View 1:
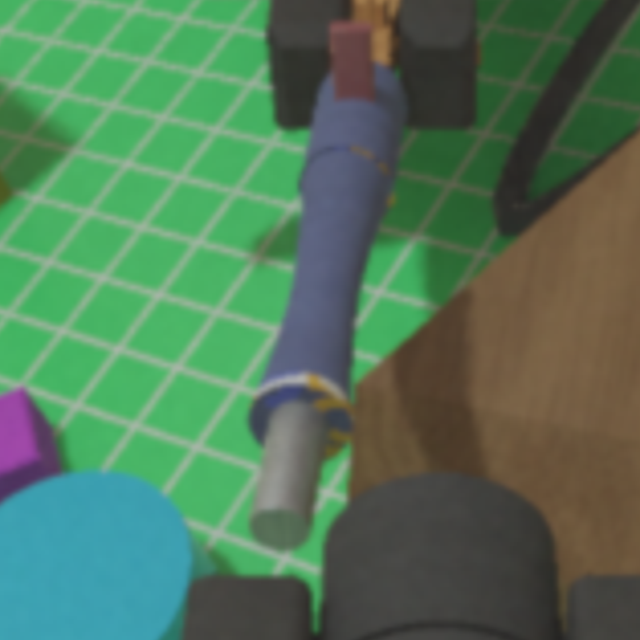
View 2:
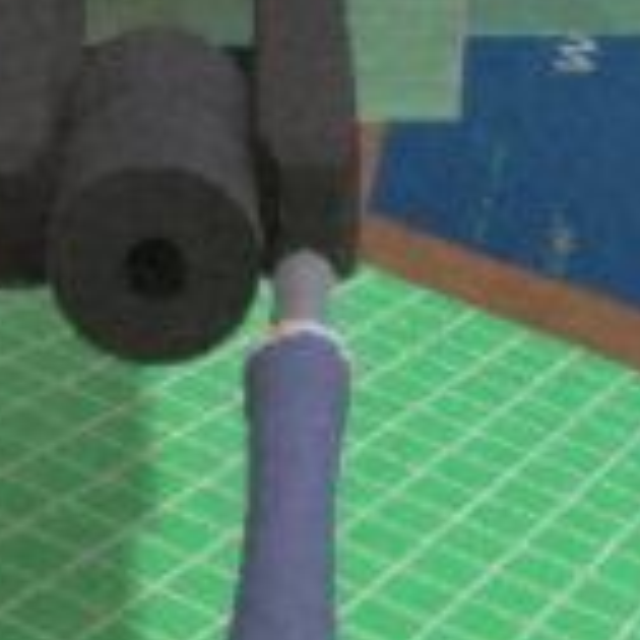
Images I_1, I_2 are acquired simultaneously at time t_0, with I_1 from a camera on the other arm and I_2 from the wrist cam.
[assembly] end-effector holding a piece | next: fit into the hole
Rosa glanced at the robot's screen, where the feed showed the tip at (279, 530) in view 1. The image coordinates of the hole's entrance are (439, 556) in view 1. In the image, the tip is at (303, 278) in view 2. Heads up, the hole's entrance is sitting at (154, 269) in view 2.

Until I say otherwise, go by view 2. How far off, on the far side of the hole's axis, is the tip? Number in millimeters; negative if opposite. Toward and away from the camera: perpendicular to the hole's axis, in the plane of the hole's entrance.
-0.4
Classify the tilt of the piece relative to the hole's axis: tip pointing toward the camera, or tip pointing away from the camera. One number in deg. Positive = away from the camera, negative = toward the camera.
-3
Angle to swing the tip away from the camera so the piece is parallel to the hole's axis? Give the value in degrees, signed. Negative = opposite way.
3
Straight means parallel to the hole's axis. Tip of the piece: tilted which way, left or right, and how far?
4° to the right
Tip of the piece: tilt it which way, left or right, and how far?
4° to the left
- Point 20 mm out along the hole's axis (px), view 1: (438, 364)
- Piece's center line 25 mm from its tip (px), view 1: (320, 318)
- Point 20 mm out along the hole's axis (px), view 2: (147, 421)
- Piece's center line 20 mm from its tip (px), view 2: (293, 448)
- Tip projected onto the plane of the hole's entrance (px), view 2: (302, 262)
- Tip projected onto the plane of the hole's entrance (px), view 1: (277, 554)
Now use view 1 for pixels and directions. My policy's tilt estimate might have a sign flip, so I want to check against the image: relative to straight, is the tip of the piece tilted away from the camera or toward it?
The tip is tilted toward the camera.
